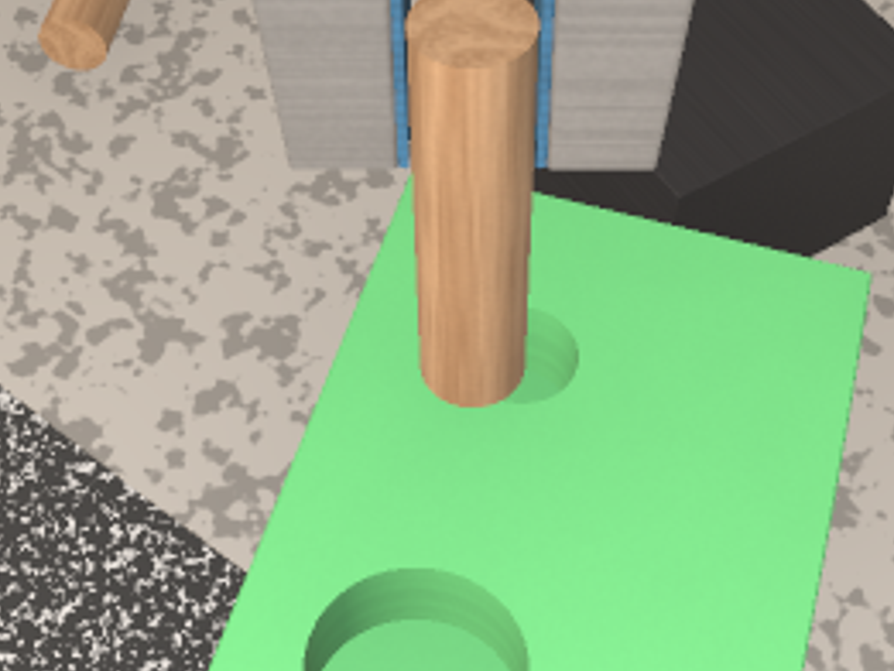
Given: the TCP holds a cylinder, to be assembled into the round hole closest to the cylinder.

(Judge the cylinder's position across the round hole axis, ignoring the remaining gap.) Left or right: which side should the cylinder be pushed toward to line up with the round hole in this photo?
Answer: right
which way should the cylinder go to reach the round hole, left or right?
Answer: right
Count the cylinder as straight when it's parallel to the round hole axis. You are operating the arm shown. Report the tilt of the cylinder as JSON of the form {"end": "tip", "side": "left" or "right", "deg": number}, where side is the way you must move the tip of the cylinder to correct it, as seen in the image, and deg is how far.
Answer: {"end": "tip", "side": "left", "deg": 2}
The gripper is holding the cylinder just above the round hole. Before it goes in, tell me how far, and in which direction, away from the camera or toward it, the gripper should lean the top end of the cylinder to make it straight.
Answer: 2 degrees, toward the camera
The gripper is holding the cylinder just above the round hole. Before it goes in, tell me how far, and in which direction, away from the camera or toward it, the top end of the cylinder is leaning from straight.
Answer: 2 degrees, away from the camera
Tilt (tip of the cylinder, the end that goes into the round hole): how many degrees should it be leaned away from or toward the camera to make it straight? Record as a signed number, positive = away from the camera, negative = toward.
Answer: 2°
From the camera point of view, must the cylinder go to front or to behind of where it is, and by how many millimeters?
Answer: To behind, 5.6 mm
